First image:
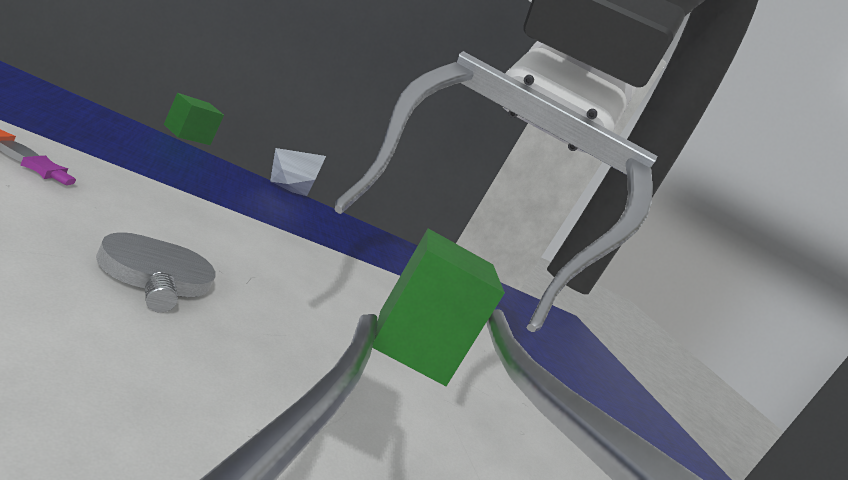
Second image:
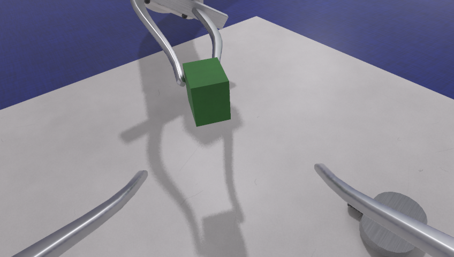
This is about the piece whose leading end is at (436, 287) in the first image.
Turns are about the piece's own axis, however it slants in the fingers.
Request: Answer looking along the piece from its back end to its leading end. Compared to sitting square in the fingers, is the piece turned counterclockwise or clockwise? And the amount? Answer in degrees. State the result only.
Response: clockwise, 32 degrees
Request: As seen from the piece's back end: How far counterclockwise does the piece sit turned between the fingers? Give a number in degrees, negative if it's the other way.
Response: -32
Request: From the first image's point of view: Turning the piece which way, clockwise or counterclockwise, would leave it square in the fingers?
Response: counterclockwise
